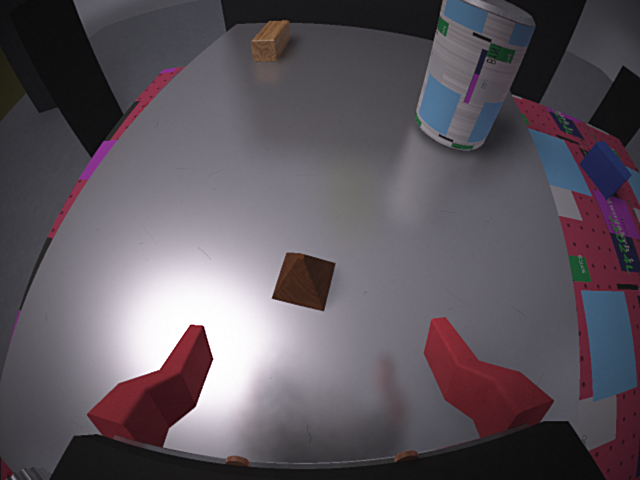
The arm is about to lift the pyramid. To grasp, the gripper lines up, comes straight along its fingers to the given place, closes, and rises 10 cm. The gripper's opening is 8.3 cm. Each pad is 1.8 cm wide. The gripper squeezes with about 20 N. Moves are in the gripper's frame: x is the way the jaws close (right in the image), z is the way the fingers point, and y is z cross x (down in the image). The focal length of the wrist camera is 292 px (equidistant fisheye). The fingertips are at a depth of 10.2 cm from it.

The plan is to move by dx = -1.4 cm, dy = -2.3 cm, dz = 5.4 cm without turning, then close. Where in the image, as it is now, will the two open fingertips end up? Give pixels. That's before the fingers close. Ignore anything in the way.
[208, 238] and [370, 234]

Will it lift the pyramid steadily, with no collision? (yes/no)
no
